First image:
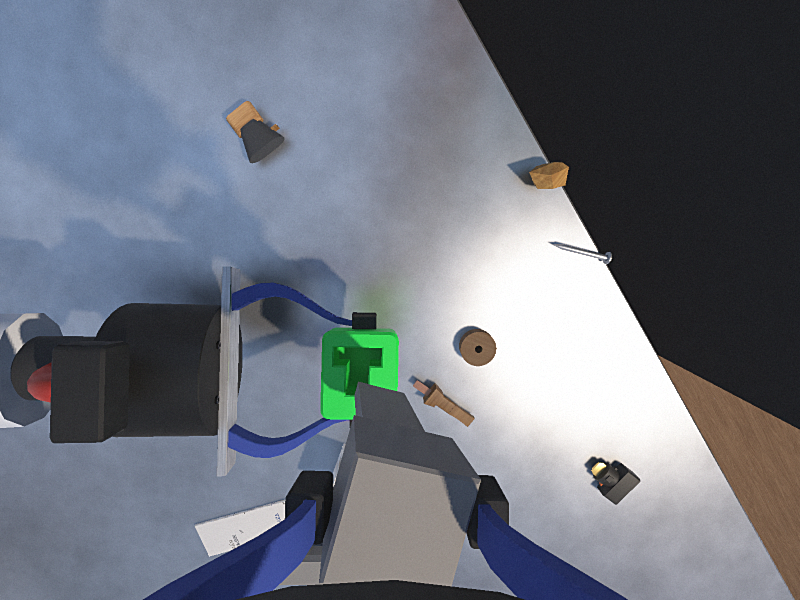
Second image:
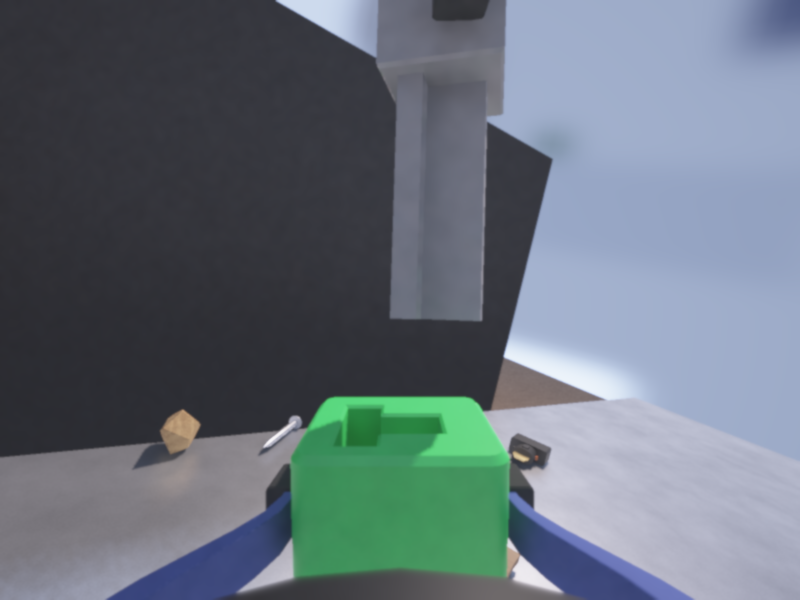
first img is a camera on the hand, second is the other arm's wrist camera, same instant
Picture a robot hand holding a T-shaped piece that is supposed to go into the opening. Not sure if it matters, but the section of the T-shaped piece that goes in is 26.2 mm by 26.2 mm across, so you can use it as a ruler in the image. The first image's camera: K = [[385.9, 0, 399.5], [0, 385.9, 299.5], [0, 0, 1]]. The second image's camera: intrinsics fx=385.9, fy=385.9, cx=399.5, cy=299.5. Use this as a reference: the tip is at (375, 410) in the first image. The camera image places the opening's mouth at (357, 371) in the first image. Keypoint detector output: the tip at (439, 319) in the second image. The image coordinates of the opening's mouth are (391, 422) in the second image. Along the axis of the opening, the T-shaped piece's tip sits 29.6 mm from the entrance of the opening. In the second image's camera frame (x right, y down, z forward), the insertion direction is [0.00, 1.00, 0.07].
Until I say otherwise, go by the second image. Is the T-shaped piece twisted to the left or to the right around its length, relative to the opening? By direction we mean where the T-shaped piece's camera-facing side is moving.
left
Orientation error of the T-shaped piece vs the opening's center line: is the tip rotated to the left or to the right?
left
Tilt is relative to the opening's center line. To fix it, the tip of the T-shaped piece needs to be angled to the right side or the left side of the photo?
It needs to be angled to the right side.
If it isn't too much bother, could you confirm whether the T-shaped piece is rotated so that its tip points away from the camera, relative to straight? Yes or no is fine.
No
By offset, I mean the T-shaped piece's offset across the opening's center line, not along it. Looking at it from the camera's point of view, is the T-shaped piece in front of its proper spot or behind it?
behind
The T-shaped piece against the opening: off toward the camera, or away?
away
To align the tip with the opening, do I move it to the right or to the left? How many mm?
15.0 mm left
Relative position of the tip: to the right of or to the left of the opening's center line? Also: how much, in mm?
15.0 mm right
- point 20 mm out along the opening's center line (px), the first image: (355, 378)
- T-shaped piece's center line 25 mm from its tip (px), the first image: (378, 426)
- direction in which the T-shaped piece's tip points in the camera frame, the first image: [-0.13, -0.03, 0.99]
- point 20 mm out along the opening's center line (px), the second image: (390, 356)
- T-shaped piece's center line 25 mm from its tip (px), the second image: (442, 242)
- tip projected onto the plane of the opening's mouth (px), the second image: (439, 408)
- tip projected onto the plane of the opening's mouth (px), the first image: (376, 396)
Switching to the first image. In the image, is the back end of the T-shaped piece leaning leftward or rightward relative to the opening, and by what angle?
Rightward, 5°
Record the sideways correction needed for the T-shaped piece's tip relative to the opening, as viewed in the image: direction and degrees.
Right, 5°
